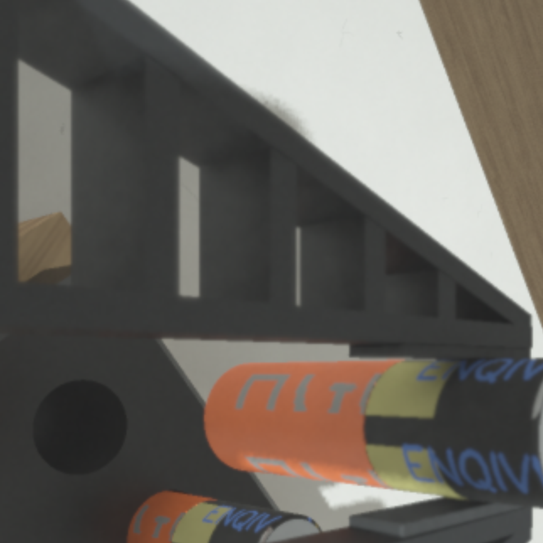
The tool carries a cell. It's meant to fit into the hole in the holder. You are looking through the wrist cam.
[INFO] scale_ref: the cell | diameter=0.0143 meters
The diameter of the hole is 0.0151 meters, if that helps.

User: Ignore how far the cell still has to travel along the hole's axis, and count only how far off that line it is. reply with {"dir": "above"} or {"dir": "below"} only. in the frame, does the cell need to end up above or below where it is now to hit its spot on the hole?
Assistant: {"dir": "below"}
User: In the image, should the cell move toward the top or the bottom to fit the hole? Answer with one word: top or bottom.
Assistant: bottom
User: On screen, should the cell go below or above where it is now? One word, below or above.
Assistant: below
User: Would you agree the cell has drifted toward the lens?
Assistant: No
